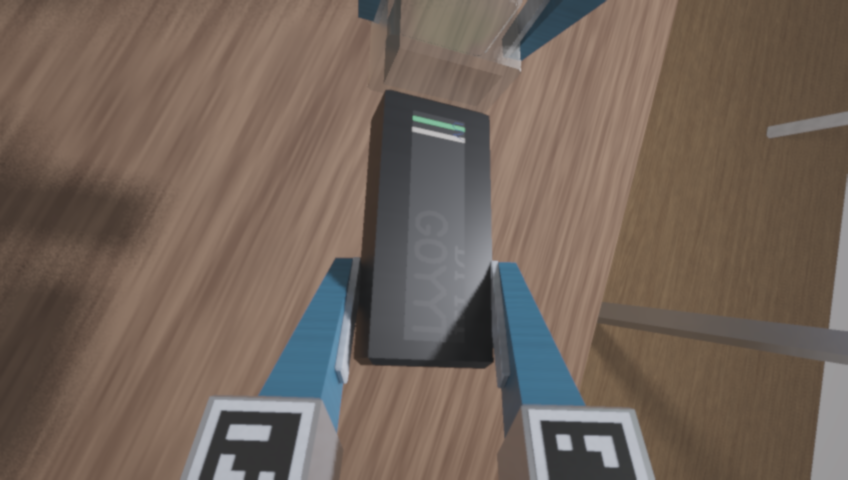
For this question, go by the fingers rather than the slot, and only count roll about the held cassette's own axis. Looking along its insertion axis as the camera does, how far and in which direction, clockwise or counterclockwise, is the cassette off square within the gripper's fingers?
It's 21° clockwise off square in the fingers.
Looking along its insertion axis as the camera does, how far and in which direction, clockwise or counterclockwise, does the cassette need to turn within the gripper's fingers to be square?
It needs to turn 21° counterclockwise in the fingers.
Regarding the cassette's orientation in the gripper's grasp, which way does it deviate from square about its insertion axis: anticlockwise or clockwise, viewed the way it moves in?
Clockwise
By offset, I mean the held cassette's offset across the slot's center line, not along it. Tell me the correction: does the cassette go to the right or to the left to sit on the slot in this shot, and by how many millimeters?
To the right, 3.2 millimeters
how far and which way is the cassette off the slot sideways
3.2 mm left
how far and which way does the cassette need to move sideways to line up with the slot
3.2 mm right
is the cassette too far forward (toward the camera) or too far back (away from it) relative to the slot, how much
too far forward, 0.6 mm
